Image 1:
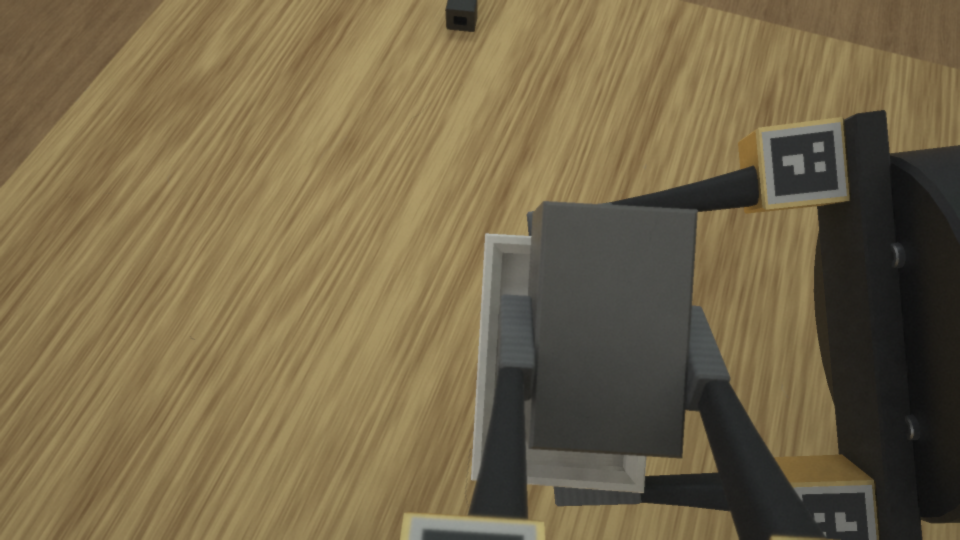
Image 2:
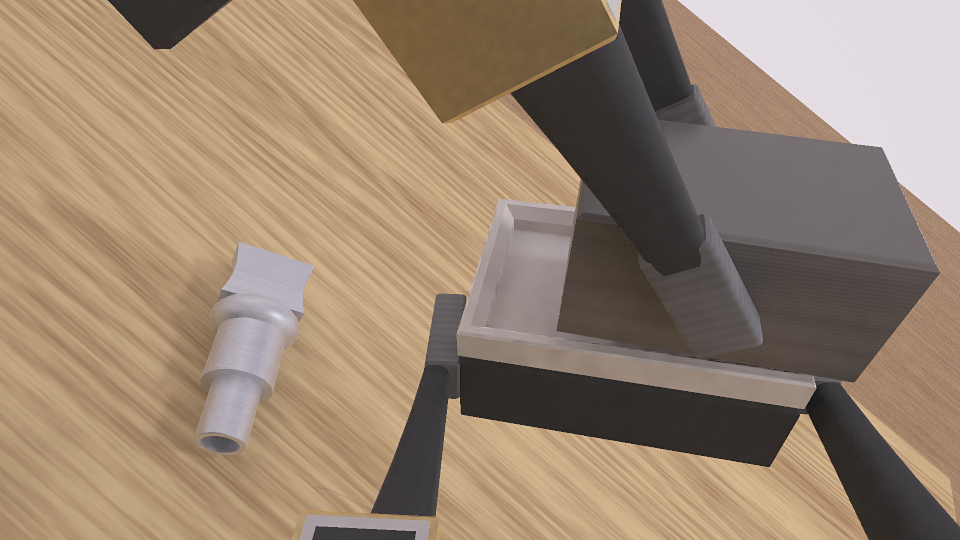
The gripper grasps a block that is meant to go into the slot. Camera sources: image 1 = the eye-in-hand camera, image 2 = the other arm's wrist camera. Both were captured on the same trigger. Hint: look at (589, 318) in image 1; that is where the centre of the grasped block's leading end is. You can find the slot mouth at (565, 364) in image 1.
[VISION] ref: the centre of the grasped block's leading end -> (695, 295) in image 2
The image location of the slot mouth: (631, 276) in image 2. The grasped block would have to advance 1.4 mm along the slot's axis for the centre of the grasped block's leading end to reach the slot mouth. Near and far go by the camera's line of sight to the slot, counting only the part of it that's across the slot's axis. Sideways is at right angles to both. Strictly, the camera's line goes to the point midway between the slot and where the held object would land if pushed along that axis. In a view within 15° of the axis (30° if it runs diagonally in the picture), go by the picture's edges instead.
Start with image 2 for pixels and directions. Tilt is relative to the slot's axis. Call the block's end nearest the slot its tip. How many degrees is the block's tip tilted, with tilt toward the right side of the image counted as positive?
-3°

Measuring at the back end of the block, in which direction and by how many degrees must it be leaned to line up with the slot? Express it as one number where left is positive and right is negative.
+3°

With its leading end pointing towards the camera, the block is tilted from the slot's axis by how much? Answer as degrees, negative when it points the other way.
-1

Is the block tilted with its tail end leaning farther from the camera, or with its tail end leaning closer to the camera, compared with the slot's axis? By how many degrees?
1 deg closer

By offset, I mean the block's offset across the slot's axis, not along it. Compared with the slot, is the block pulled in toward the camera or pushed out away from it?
Pulled in

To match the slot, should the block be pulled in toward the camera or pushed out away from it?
Pushed out

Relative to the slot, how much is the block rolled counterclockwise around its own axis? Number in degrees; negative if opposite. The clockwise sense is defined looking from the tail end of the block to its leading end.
0
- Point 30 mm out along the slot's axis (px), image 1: (583, 400)
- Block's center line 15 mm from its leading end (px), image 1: (603, 325)
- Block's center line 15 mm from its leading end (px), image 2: (723, 225)
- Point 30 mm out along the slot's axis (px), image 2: (665, 118)
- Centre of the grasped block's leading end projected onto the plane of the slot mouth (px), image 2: (693, 301)
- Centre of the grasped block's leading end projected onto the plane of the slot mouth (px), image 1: (588, 318)

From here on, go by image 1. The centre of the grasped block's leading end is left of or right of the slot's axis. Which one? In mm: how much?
4.9 mm right
